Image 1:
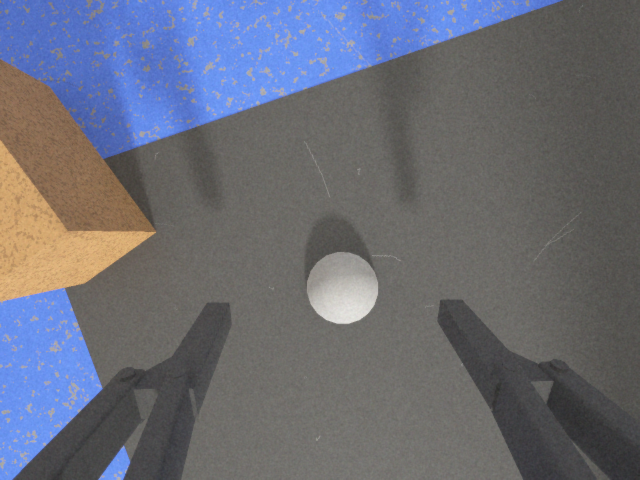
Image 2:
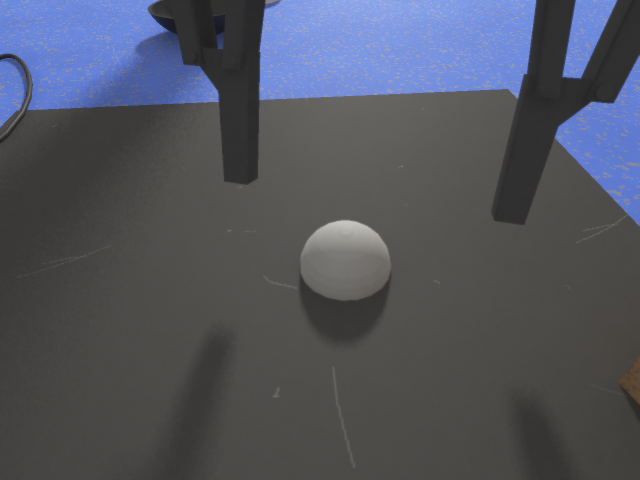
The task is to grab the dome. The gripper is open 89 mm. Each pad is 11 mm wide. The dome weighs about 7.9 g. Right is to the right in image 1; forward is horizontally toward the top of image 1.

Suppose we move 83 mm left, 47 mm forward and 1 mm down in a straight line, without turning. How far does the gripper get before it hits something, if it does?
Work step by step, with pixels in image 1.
Path of the gripper's tip: [335, 312] to [138, 201]
Height above the table: 32 mm to 30 mm
After 51 mm, a finger hits the box at [100, 244].
Answer: About 51 mm
